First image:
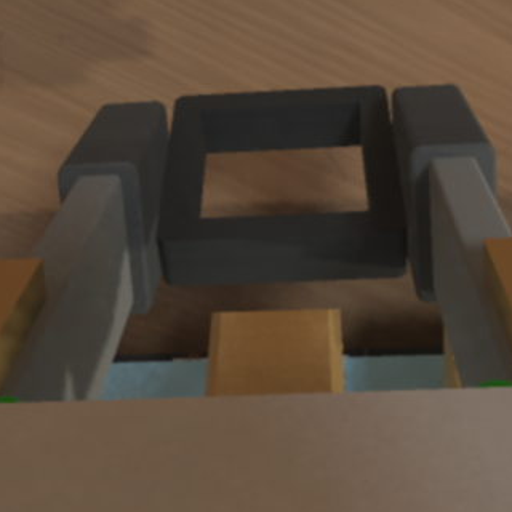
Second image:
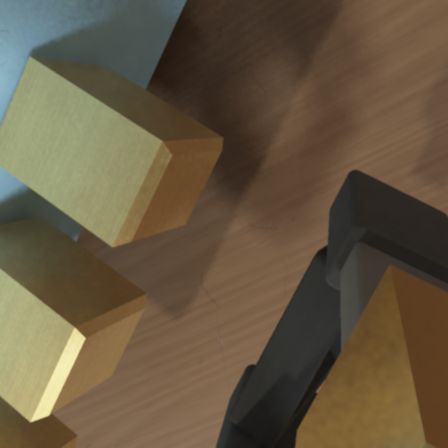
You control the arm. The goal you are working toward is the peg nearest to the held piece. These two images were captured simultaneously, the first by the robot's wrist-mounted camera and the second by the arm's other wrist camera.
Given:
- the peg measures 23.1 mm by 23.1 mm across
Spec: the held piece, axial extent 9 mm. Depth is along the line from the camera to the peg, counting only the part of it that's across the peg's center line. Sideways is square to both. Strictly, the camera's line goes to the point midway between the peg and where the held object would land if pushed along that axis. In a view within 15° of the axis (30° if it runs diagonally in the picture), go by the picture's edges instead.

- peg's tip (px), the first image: [273, 353]
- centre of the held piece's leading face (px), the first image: [283, 201]
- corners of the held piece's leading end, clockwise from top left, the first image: [181, 138], [386, 128], [408, 279], [163, 288]
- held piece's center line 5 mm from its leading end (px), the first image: [281, 176]
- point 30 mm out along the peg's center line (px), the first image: [259, 219]
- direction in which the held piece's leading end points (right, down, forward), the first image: [0.10, 0.85, 0.53]
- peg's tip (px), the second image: [179, 193]
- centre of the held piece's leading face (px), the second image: [307, 306]
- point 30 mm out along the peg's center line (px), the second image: [299, 272]
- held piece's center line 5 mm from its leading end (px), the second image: [329, 321]
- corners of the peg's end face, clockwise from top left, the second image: [172, 155], [222, 150], [185, 224], [131, 241]
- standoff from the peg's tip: 34.5 mm
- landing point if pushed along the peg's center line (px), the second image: [167, 211]
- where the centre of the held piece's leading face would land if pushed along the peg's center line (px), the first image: [298, 358]
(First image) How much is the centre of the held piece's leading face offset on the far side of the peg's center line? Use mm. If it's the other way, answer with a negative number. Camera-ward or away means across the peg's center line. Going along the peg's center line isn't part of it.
-1.7
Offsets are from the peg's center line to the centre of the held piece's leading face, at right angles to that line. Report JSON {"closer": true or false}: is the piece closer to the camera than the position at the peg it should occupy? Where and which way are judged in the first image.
{"closer": true}
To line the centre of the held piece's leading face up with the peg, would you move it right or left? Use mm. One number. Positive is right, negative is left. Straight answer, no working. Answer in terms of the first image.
-4.0
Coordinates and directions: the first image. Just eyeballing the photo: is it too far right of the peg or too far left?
It's too far right.
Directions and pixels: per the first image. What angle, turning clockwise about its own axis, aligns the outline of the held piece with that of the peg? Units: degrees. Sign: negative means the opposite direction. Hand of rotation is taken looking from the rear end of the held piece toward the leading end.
1
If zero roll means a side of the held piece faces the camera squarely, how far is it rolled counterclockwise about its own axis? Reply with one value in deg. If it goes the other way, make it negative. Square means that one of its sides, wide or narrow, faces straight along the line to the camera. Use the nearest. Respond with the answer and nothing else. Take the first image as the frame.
-3
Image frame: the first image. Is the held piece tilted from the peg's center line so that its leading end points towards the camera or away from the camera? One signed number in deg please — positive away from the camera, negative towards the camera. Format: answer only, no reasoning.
1
